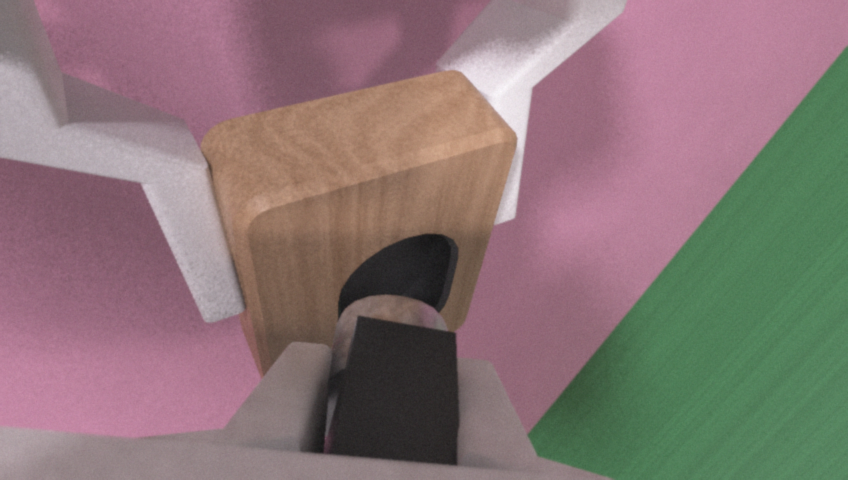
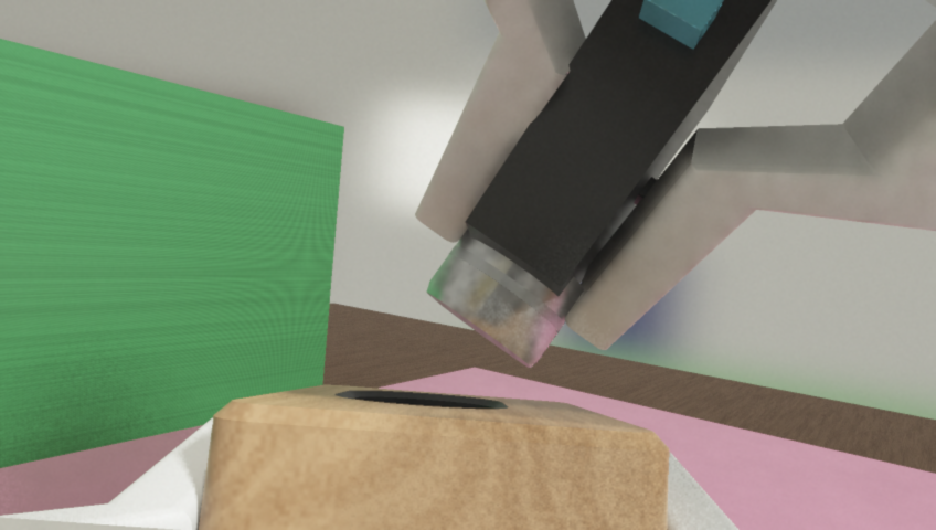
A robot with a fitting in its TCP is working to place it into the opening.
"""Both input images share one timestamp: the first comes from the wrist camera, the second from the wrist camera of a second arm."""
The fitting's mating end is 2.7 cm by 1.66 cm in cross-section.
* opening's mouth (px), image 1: (398, 298)
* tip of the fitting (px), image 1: (387, 344)
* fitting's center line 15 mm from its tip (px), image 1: (376, 436)
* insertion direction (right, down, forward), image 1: [-0.47, -0.71, 0.52]
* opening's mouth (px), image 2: (423, 398)
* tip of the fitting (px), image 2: (480, 332)
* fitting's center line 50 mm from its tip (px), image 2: (687, 39)
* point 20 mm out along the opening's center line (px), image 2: (435, 253)
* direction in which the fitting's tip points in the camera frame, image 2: [-0.58, 0.81, -0.10]
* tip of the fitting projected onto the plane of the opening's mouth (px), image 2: (475, 403)
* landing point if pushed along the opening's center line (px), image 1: (362, 298)
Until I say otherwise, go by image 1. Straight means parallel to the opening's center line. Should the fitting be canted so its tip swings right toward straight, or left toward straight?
Left
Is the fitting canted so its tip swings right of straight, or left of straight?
Right
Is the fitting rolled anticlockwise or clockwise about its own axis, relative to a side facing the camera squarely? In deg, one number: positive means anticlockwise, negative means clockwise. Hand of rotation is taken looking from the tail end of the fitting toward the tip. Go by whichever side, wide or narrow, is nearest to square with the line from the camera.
-7
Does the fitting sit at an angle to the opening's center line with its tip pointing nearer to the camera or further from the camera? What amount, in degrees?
further, 13°
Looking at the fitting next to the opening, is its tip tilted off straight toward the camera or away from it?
Its tip is tilted off away from the camera.
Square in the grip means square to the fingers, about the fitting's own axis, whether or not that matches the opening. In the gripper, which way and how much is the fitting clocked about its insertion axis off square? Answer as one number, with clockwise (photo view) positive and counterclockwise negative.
8°
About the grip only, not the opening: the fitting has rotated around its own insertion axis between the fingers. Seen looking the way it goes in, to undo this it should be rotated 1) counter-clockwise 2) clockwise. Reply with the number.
1
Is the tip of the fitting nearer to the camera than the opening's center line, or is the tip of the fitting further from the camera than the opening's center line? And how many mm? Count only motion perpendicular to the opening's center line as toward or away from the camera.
nearer, 6 mm
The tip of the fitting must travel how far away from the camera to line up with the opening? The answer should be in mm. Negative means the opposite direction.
6
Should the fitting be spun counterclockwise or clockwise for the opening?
Counterclockwise
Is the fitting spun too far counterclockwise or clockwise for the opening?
Clockwise
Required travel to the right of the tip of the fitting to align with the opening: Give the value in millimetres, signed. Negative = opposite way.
5
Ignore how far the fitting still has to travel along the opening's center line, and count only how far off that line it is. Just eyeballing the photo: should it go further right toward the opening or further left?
It should go further right.
